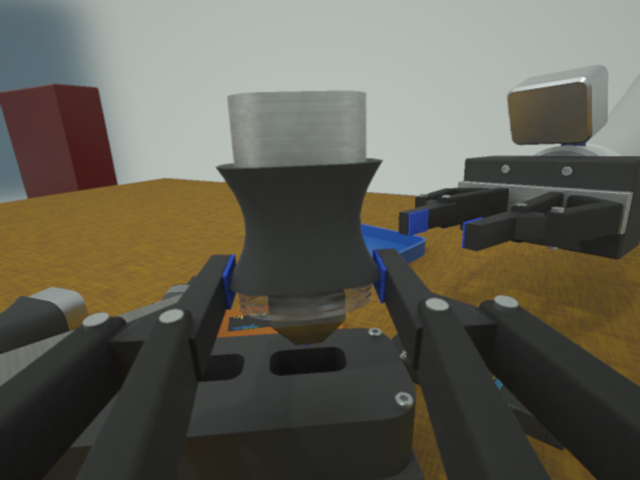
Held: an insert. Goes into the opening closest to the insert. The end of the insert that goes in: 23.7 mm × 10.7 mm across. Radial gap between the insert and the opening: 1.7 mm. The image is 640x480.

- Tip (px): (308, 340)
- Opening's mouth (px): (307, 360)
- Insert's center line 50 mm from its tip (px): (300, 185)
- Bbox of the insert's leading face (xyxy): [293, 335, 323, 345]
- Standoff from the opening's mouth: 12.7 mm
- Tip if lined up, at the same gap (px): (306, 329)
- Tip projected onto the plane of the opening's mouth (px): (309, 373)
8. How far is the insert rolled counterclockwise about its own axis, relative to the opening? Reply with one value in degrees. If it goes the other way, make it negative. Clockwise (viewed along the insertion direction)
2
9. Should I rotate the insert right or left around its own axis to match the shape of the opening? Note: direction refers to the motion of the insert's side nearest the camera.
Left
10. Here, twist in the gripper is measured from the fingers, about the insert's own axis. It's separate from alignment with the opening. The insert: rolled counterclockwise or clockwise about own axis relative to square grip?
Counterclockwise
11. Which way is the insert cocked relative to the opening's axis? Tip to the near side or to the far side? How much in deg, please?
Near side, 2°
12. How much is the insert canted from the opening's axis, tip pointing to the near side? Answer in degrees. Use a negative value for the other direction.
2
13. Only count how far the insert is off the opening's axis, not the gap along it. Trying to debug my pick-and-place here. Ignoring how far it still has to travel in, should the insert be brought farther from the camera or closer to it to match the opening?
Farther
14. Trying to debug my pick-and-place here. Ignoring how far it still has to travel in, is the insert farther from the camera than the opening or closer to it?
Closer
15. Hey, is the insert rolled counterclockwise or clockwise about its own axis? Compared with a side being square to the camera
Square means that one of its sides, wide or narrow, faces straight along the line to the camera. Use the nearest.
Counterclockwise
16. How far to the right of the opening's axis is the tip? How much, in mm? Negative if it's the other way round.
0.5
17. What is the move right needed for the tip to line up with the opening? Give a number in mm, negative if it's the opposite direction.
-0.5
